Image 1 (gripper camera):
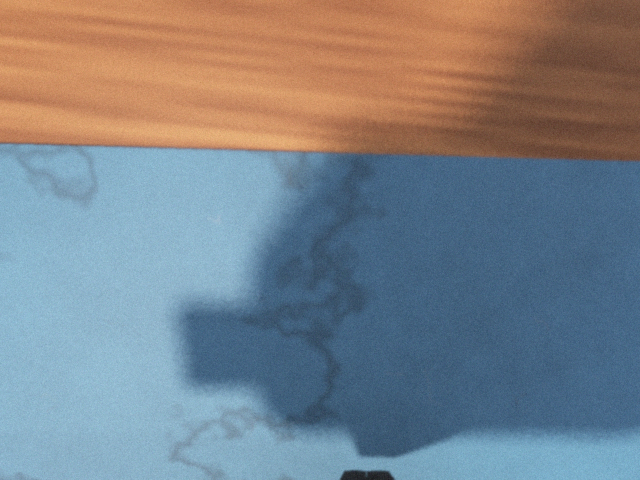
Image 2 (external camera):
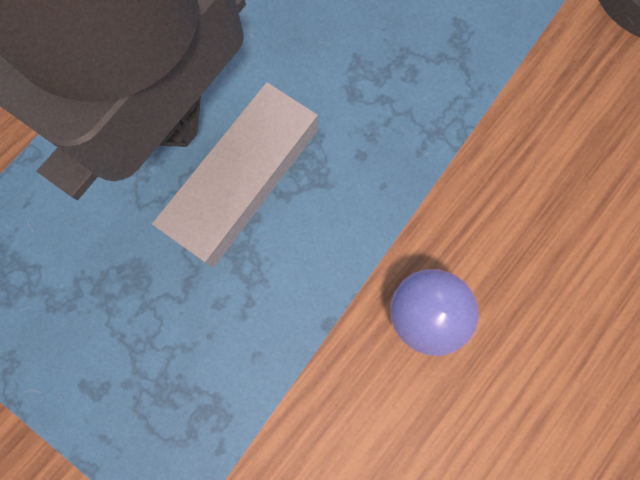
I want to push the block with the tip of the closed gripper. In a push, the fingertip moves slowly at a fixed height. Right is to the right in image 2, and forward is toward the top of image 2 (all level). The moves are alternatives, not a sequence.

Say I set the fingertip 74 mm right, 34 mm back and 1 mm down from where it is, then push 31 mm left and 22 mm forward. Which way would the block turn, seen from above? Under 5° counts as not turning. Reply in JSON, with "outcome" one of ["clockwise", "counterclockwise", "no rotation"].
{"outcome": "counterclockwise"}

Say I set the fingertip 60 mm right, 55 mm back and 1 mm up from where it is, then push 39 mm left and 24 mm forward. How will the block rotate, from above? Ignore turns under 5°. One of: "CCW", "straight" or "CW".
CW

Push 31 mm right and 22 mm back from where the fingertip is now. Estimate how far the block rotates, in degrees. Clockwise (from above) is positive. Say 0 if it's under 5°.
0

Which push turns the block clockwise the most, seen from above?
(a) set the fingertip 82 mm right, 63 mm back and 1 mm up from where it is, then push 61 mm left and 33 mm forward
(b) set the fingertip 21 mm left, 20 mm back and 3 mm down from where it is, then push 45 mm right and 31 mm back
(a)

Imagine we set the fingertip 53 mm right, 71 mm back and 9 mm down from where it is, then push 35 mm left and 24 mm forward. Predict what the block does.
It slides, and turns clockwise by about 25° (seen from above).

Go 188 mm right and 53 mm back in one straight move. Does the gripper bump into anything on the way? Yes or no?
Yes

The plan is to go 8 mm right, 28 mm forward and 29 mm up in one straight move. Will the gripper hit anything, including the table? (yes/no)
no

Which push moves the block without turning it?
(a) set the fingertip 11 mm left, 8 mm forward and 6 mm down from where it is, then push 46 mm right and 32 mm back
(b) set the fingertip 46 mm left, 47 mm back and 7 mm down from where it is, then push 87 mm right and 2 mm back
(a)

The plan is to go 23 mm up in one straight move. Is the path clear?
Yes

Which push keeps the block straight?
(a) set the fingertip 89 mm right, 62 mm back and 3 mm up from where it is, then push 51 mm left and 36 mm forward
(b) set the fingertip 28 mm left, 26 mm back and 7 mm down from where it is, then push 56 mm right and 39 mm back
(a)

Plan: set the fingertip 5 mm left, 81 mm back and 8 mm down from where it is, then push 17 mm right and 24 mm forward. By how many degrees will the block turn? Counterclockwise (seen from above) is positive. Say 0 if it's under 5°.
0

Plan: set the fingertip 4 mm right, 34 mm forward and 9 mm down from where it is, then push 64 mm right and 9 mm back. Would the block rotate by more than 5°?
Yes
